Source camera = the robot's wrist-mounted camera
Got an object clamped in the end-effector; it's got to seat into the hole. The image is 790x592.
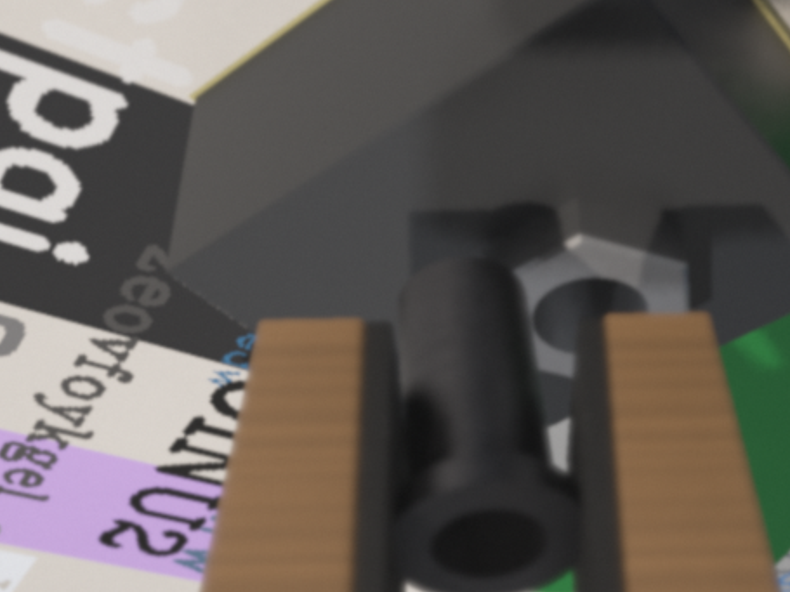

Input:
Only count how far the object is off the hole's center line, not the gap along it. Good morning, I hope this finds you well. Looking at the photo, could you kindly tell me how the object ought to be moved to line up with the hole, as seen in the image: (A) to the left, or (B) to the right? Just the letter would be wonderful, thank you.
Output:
B
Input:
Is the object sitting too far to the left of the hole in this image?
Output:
Yes
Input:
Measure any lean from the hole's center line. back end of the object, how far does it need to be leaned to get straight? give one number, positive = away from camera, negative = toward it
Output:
+4°
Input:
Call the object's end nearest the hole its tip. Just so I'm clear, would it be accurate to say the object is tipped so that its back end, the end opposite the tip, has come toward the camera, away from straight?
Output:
Yes
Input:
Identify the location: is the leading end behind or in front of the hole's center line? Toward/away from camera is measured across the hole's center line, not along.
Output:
In front
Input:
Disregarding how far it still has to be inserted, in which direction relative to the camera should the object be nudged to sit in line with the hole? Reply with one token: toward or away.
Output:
away
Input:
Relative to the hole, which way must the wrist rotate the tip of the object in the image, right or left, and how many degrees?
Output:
Right, 4 degrees
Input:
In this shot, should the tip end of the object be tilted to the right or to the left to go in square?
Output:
It should be tilted to the right.
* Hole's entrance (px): (590, 317)
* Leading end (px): (462, 305)
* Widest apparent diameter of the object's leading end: 130 px
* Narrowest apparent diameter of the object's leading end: 93 px
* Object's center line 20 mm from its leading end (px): (488, 540)
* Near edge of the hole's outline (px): (590, 277)
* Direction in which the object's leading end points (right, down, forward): [-0.09, -0.74, 0.66]
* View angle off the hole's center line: 49°
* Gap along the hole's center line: 8.7 mm
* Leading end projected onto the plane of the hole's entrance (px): (461, 215)
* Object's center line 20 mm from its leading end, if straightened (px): (465, 554)
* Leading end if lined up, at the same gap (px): (598, 404)
